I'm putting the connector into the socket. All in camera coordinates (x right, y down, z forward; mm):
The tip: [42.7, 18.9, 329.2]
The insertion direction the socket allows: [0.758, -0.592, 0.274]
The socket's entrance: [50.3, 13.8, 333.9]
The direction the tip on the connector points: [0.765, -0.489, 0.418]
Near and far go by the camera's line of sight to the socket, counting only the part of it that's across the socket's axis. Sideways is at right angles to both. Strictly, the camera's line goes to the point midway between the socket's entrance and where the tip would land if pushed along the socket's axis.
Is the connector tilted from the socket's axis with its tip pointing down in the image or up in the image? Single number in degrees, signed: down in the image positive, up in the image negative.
4

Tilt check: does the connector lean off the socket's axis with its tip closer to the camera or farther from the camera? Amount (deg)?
10° farther

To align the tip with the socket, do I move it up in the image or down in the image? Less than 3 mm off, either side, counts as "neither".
neither

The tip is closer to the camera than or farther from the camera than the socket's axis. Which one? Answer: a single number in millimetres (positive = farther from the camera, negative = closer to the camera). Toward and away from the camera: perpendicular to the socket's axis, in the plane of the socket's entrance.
-2
